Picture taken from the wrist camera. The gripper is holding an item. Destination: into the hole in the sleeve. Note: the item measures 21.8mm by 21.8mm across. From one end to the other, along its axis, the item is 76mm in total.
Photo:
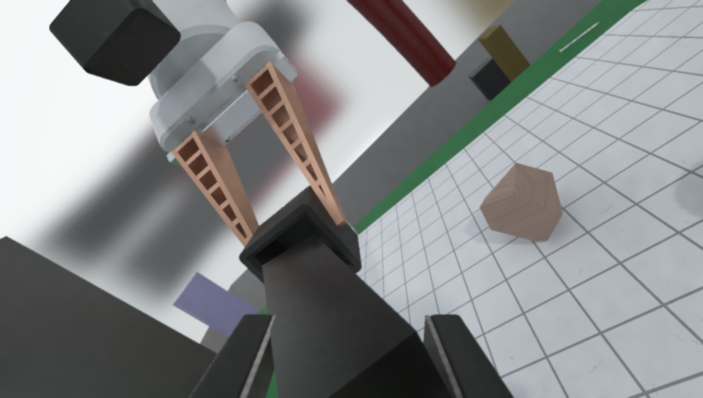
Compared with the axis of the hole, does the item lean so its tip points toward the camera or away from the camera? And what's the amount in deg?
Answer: Away, 16°
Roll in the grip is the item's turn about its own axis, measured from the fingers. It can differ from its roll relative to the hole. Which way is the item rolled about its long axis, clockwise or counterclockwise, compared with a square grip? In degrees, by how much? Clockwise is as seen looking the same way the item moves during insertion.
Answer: Counterclockwise, 29°
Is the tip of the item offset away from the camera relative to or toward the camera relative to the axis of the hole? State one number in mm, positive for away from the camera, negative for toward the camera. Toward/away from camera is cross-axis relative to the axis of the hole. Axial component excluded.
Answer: -2.1
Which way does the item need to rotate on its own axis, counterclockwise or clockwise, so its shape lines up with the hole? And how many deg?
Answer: Counterclockwise, 13°
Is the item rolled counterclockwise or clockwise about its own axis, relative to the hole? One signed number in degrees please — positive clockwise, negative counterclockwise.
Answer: 13
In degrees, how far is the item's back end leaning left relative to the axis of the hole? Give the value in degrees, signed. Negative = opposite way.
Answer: -13
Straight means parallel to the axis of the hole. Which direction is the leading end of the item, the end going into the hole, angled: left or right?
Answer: left
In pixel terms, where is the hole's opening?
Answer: [301, 262]
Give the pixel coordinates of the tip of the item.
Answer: [302, 273]
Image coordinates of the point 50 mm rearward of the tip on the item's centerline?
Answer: [338, 341]
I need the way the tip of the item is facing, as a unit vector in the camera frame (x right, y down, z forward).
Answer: [-0.31, -0.07, 0.95]
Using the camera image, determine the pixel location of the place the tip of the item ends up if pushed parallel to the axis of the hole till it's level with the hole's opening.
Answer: [306, 258]
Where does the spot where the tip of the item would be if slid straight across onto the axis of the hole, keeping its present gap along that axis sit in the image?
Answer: [297, 277]
